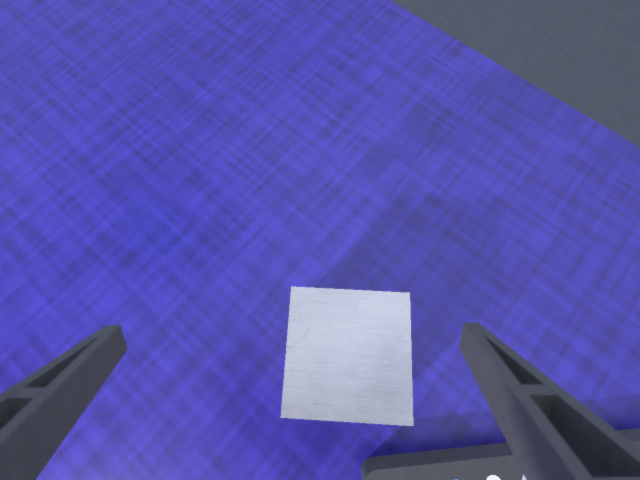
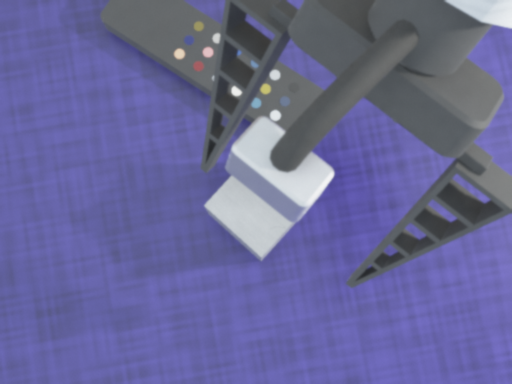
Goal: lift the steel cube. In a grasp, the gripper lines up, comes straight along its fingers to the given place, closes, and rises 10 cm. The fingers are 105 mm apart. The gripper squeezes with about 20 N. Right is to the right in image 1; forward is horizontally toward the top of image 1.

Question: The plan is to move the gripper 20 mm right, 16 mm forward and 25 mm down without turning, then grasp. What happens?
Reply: The fingers miss it, and close on air.

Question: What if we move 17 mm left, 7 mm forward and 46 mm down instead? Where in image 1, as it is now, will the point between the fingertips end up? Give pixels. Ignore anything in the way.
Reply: (262, 323)

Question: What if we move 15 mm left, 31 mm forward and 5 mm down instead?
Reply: (251, 246)
